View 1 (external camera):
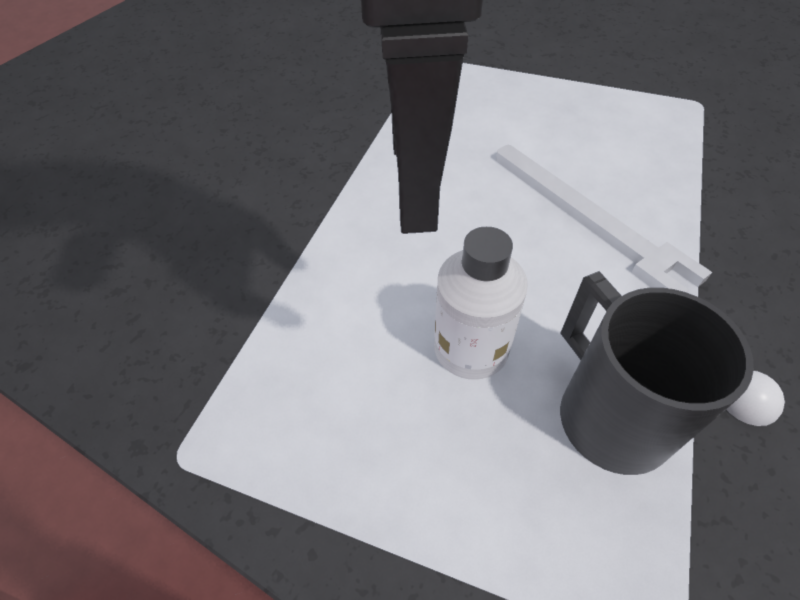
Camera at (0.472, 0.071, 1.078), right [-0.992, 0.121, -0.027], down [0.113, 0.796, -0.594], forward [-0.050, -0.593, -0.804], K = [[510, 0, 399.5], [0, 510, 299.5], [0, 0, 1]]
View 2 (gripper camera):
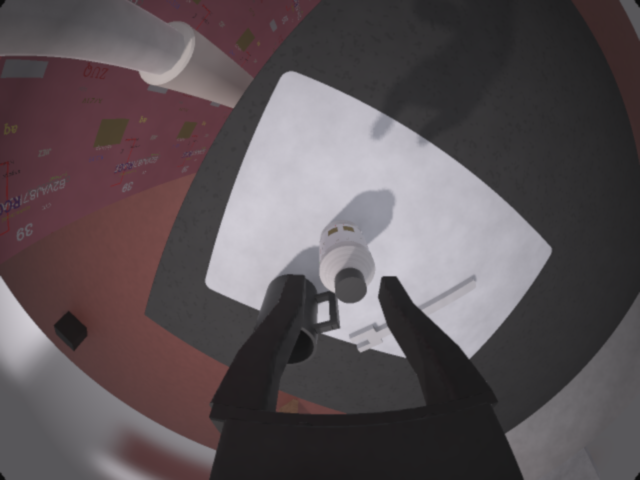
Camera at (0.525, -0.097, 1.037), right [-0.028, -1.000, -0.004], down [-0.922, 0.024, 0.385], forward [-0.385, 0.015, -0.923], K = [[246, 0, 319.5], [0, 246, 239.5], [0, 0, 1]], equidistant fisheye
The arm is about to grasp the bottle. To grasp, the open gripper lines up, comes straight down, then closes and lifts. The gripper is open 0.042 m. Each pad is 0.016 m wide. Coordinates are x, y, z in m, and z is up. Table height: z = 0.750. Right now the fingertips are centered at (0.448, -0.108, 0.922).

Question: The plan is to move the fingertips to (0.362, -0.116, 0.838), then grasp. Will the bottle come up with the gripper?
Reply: No.

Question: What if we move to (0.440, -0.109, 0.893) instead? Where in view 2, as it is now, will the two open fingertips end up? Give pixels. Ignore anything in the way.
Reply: (310, 272) and (371, 273)

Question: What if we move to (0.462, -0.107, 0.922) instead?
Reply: (302, 264) and (379, 266)

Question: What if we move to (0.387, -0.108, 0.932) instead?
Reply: (310, 368) and (371, 368)

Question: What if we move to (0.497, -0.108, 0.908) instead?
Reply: (302, 194) and (379, 197)
